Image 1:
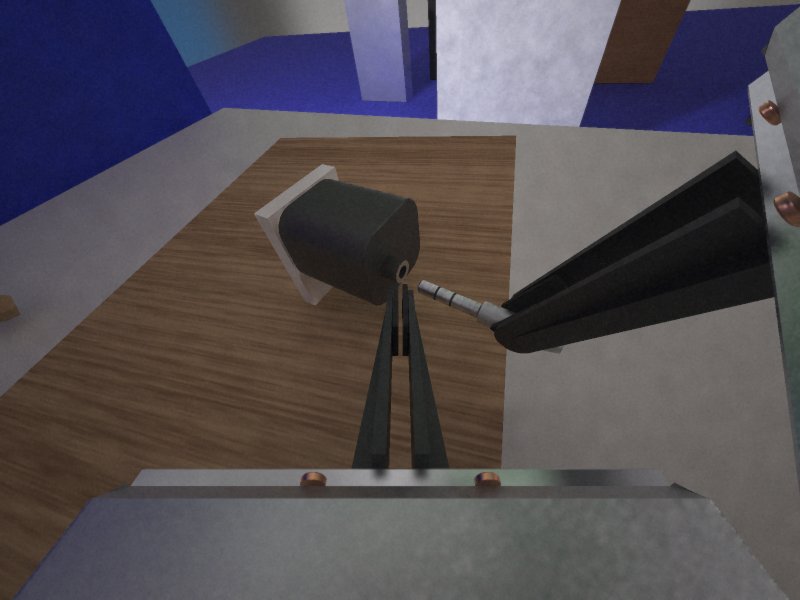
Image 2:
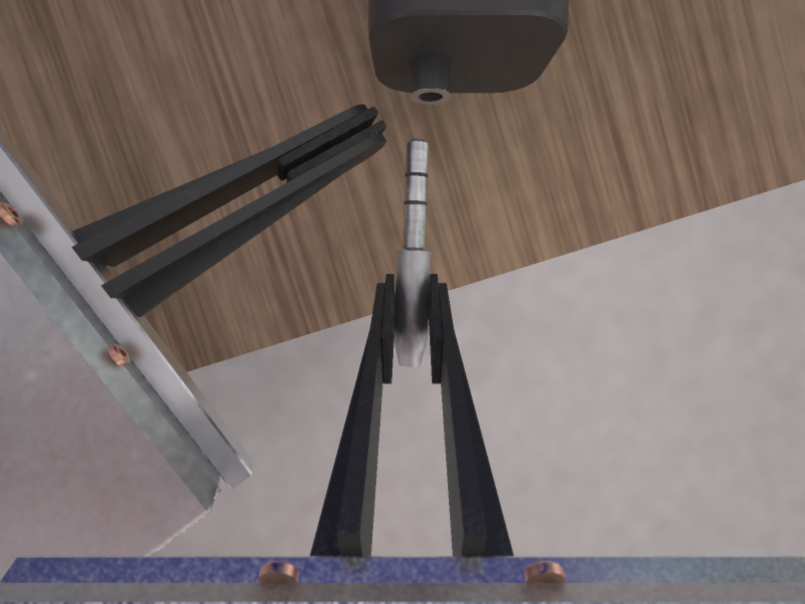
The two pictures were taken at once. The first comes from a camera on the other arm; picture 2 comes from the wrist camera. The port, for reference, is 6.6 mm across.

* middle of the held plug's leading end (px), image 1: (419, 285)
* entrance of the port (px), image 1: (402, 271)
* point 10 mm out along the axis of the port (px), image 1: (420, 278)
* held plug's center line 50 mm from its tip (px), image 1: (529, 332)
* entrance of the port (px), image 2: (430, 96)
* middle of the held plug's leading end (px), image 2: (417, 140)
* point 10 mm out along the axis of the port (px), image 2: (430, 134)
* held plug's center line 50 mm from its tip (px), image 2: (411, 322)
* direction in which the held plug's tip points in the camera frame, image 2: [0.04, -1.00, -0.09]
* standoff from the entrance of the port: 11.3 mm
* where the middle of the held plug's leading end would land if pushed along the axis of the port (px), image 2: (417, 98)
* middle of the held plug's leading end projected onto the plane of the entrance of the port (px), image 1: (399, 278)
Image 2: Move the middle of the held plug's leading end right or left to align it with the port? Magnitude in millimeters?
right, 3.5 mm
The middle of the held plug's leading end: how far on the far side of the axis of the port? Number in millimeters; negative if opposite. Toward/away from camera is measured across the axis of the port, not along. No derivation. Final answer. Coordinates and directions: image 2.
0.9
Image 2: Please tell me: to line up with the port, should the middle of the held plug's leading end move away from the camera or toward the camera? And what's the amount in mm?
toward, 0.9 mm
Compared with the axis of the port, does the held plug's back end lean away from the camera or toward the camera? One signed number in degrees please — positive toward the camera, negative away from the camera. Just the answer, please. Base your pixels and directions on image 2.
-1
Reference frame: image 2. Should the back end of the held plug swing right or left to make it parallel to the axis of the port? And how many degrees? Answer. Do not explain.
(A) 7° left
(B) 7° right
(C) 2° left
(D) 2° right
D
